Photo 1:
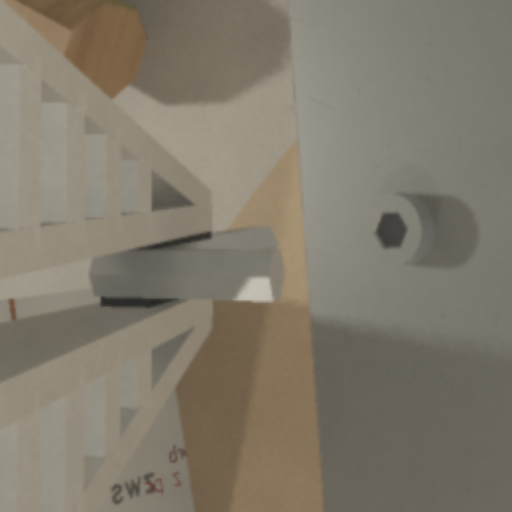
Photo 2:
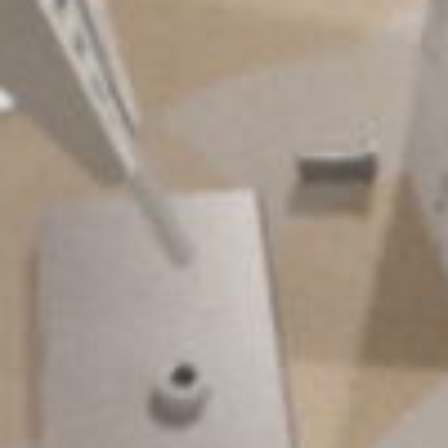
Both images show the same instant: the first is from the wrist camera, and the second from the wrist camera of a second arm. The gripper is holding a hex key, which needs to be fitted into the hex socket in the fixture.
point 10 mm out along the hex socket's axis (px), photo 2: (182, 341)
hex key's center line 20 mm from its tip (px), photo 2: (141, 182)
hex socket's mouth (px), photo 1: (390, 229)
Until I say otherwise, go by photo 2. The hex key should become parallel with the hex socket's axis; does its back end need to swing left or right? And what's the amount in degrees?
right, 21 degrees
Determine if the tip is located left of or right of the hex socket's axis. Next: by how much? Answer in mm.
right, 0.2 mm
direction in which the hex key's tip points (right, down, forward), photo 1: [0.25, 0.03, 0.97]
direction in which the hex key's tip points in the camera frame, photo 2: [0.37, 0.57, 0.73]
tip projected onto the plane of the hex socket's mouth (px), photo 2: (183, 375)
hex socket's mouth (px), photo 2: (182, 375)
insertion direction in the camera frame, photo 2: [0.02, 0.61, 0.79]
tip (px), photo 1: (261, 243)
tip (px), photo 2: (183, 259)
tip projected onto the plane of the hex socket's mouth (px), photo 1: (389, 230)
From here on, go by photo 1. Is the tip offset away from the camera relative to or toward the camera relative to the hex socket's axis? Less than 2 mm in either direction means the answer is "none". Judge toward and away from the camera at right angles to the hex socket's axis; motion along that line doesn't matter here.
none
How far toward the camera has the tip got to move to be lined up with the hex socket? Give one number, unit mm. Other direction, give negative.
0.2
